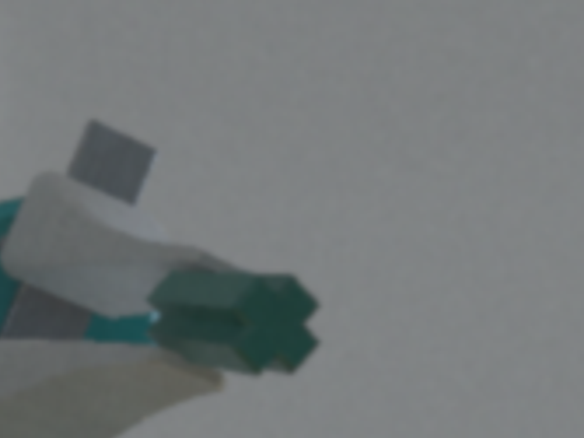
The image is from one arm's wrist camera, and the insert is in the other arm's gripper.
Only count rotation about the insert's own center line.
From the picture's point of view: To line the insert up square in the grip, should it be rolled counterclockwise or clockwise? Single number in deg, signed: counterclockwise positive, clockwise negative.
22
